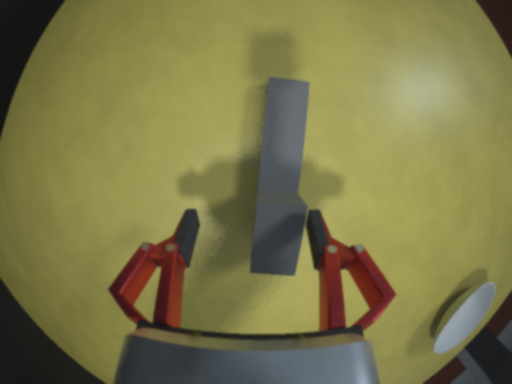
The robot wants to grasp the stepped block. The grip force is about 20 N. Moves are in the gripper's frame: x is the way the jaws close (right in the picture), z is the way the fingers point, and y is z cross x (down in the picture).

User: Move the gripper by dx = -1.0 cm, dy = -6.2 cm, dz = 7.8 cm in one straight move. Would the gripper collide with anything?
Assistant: Yes.
